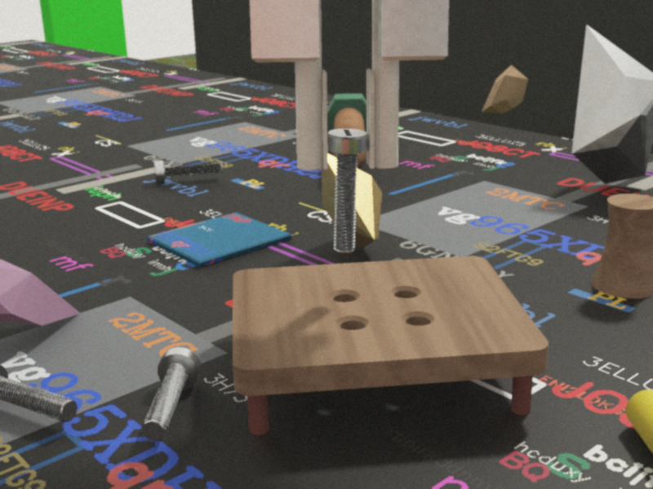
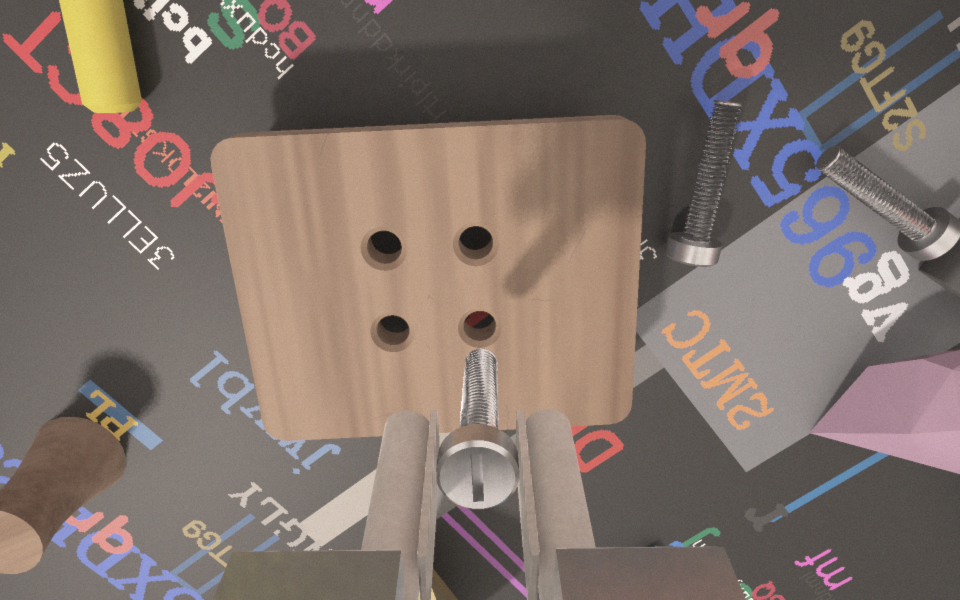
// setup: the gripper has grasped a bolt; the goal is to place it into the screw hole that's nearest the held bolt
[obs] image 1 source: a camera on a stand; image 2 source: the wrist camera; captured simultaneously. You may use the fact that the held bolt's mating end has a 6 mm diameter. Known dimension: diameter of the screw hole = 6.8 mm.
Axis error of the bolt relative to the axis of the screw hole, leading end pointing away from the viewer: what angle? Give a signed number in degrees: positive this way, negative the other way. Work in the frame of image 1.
0

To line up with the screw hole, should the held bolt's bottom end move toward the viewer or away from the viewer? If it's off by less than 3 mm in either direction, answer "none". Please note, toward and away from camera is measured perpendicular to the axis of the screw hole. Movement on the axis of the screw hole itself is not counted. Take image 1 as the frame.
none
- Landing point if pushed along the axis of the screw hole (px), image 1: [345, 295]

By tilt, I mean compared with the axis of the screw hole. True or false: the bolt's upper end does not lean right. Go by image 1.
false

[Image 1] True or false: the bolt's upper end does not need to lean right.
true
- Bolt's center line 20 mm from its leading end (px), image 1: [346, 180]
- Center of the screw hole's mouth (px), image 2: [479, 328]
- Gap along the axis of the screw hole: 14.2 mm
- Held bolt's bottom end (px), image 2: [481, 362]
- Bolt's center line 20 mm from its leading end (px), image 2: [479, 423]
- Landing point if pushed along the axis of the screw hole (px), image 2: [479, 329]
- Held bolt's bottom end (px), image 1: [344, 249]
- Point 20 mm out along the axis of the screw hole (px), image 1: [343, 230]
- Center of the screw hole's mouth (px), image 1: [344, 295]
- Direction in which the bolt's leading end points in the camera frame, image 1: [-0.02, 0.94, 0.35]
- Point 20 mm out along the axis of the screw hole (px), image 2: [482, 376]

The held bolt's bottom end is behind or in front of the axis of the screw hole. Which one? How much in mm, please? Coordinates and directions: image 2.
0.3 mm behind
